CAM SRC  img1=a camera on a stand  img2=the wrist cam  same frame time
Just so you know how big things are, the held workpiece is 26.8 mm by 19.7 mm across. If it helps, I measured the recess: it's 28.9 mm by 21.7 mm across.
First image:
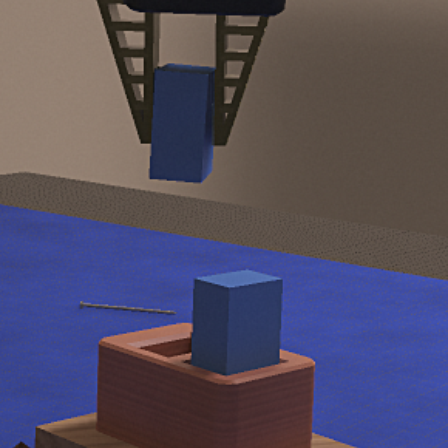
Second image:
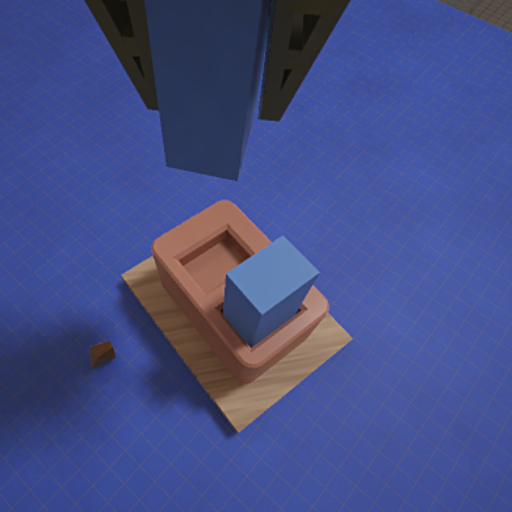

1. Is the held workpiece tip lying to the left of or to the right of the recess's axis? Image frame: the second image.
left
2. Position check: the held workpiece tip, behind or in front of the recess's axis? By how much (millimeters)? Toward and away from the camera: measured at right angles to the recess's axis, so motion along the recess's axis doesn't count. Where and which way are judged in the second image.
in front, 1.8 mm
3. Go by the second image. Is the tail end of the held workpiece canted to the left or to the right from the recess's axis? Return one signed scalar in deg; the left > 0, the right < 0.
-2
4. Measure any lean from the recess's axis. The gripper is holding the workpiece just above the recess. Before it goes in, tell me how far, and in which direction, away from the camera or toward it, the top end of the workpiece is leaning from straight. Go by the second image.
2 degrees, toward the camera
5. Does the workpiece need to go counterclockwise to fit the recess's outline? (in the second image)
No
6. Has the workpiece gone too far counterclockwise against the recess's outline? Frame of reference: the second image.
Yes
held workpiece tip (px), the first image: [181, 175]
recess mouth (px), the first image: [179, 344]
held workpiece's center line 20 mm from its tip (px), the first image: [184, 123]
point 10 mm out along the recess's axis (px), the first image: [180, 319]
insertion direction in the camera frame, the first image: [-0.05, 0.99, 0.12]
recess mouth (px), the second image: [216, 258]
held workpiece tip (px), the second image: [212, 137]
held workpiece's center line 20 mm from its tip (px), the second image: [215, 64]
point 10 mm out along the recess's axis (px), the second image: [216, 246]
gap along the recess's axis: 66.9 mm
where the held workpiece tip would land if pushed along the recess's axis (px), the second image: [212, 261]
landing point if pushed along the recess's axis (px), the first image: [175, 345]
